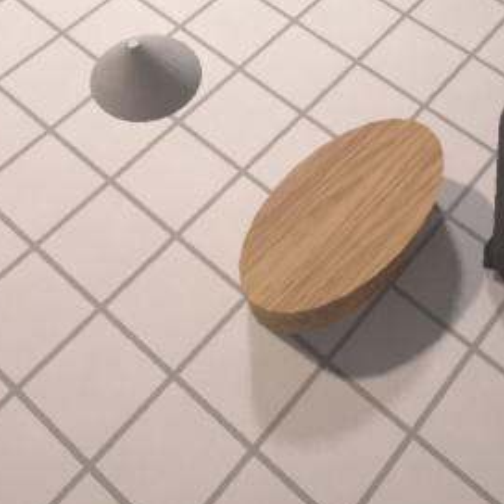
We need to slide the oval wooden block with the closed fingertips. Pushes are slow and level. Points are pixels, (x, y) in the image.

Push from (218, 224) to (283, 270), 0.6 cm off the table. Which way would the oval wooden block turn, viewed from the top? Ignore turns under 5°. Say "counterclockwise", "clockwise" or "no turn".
counterclockwise
